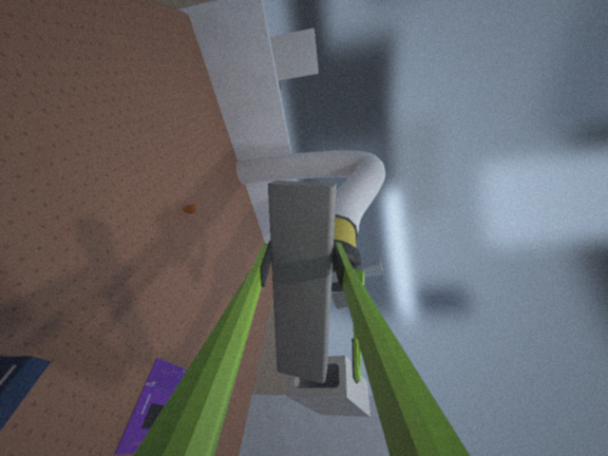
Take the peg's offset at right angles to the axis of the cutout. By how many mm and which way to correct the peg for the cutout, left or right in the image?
2.9 mm right

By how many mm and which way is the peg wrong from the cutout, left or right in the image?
2.9 mm left

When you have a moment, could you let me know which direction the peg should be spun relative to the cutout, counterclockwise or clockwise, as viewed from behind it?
Counterclockwise

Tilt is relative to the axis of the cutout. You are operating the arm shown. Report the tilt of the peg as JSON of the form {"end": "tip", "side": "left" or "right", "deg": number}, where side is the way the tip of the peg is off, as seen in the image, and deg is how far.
{"end": "tip", "side": "left", "deg": 21}

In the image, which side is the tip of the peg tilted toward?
Left

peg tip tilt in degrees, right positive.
-21

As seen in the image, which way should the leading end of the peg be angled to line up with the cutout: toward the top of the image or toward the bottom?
top

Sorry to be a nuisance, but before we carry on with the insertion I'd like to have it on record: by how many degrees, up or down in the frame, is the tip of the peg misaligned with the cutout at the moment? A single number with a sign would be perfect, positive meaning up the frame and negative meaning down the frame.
-22°

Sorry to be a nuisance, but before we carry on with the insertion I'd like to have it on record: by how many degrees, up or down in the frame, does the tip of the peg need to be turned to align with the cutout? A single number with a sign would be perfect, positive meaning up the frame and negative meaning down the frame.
+22°

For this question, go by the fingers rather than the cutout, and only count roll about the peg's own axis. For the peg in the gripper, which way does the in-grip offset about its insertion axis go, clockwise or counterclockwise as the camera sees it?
clockwise
